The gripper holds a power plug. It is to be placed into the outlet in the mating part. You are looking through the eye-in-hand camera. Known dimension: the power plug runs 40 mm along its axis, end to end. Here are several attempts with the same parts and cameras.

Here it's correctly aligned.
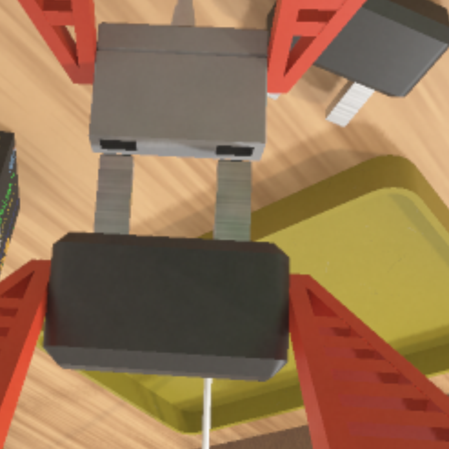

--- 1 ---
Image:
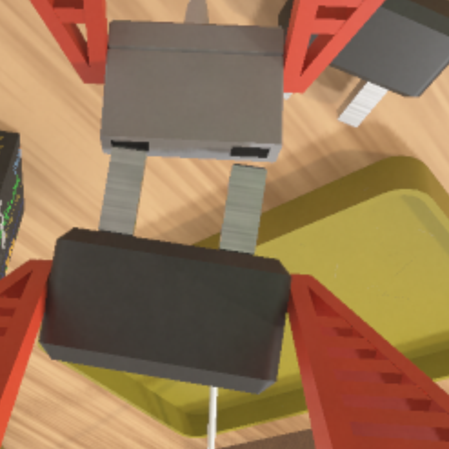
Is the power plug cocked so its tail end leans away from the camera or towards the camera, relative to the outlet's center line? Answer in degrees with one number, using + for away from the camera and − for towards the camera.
9

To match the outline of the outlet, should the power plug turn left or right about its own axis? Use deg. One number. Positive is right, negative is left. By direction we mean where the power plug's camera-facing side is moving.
0

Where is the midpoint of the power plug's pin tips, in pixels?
(189, 158)

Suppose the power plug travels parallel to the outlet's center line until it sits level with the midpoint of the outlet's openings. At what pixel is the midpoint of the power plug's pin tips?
(189, 149)

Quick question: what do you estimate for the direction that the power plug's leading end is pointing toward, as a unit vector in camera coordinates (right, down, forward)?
[0.16, -0.98, 0.08]

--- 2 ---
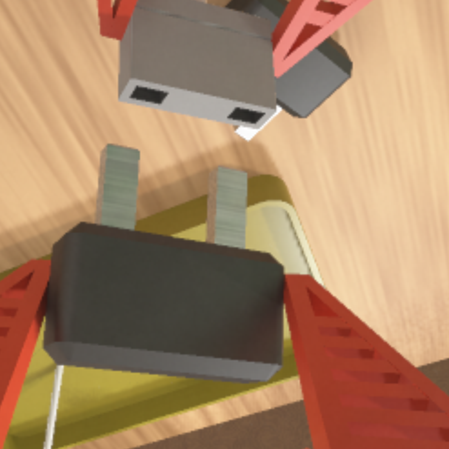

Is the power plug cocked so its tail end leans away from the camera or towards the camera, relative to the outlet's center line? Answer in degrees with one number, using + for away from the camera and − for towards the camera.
6

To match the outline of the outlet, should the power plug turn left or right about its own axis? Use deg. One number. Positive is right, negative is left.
-1

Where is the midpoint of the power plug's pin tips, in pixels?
(175, 160)

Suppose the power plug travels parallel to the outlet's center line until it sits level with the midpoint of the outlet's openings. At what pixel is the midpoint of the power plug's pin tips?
(174, 82)

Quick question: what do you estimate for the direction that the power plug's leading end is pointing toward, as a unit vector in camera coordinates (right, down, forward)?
[0.06, -0.97, 0.24]
